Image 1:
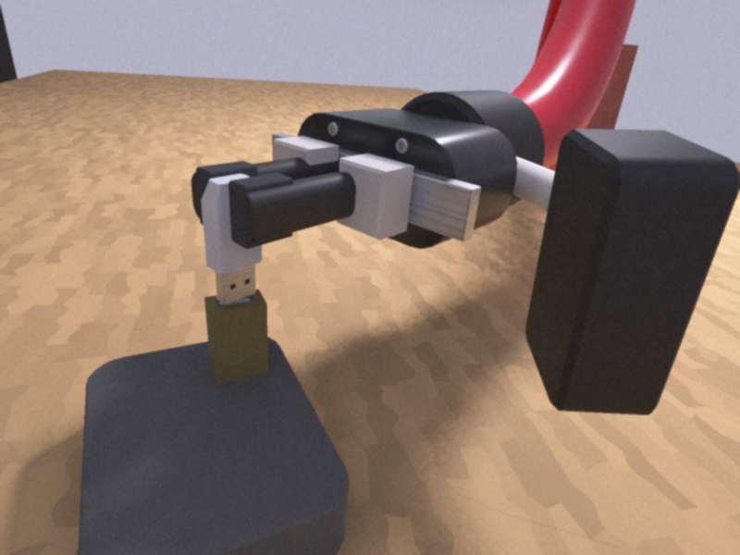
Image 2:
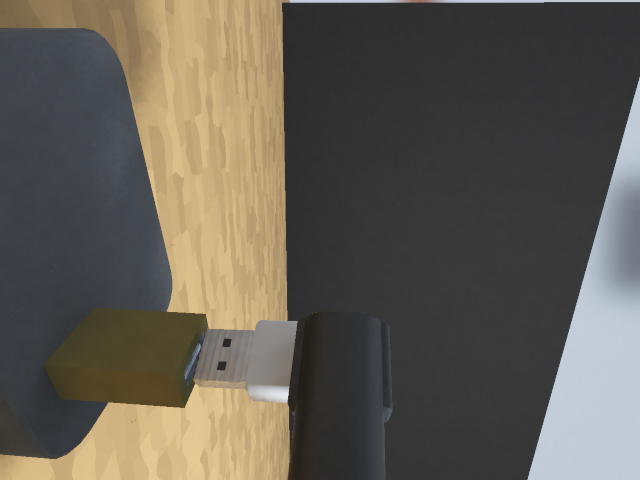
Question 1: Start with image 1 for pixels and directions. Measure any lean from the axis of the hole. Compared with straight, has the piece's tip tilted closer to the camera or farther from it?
Farther from the camera.

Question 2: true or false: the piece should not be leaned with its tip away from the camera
true

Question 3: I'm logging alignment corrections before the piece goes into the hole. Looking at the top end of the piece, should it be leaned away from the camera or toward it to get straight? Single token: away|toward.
away

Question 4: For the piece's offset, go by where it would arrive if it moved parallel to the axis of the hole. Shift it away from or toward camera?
Away

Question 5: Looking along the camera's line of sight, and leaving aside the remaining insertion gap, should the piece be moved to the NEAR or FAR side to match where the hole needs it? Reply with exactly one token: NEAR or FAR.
FAR

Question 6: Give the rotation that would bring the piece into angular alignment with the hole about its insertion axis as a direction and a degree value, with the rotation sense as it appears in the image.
clockwise 21 deg

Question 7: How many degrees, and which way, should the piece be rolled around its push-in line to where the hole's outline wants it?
21° clockwise.
